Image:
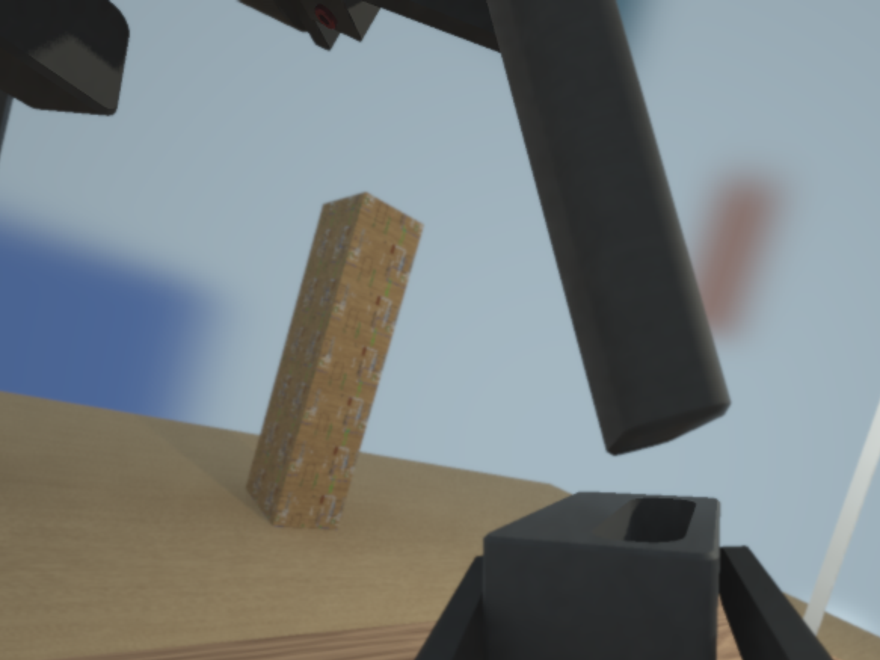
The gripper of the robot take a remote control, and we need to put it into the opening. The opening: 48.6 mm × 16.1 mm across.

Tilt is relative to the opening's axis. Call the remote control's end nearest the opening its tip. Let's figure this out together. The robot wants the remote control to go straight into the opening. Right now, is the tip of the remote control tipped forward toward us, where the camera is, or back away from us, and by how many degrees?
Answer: Forward toward us, 5 degrees.
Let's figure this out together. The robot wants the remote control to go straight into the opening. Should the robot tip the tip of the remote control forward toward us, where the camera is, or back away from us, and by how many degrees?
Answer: Back away from us, 5 degrees.
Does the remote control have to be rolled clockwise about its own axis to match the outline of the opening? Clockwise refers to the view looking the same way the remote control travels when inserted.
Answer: yes
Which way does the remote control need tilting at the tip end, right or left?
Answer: Left
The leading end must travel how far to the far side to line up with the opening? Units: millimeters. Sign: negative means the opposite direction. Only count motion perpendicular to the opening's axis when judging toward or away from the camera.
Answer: +15.5
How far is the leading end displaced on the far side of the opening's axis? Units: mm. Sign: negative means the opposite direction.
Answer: -15.5
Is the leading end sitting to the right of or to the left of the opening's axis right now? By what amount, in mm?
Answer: 0.6 mm right
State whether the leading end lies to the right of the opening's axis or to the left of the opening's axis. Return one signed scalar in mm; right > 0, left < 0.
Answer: +0.6
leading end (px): (656, 440)
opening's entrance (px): (652, 514)
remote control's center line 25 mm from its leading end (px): (619, 304)
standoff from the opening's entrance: 16.0 mm
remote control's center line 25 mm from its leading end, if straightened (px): (659, 294)
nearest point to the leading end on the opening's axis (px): (653, 437)
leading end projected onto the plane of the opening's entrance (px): (655, 530)
